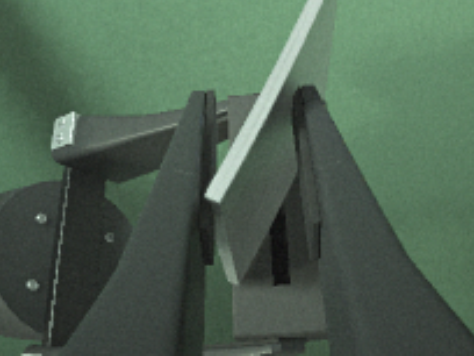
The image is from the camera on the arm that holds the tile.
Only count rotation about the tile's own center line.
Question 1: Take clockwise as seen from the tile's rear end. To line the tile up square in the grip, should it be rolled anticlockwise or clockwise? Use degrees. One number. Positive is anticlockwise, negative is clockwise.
26
